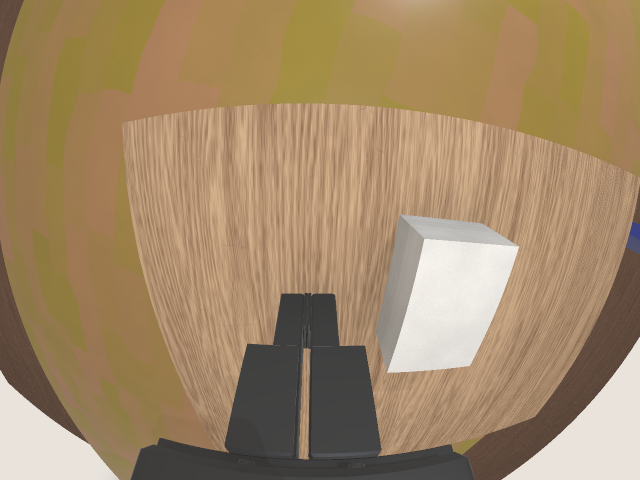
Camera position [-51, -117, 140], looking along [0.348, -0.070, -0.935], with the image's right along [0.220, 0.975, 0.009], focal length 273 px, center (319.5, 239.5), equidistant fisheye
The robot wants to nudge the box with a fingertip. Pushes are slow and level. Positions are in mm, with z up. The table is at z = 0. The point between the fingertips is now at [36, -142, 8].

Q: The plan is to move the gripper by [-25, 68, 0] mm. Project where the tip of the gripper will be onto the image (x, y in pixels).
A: [420, 240]

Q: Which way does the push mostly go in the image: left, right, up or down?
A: right

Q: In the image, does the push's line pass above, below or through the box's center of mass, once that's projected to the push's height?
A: Above it

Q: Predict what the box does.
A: It slides, and turns clockwise by about 30° (seen from above).
